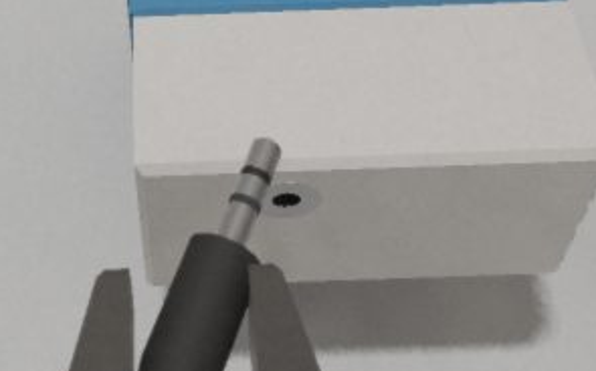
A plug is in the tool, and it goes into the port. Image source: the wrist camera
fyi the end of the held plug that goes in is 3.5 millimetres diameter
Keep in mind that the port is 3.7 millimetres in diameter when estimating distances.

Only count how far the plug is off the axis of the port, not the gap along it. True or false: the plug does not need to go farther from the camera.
False

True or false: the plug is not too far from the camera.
True

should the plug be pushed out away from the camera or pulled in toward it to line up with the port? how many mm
pushed out away from the camera, 17.3 mm

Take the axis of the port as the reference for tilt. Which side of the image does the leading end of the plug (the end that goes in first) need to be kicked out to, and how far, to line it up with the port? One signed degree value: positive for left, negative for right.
24°

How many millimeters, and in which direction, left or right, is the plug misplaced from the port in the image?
1.3 mm, left

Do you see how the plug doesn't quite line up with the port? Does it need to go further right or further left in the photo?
It needs to go further right.
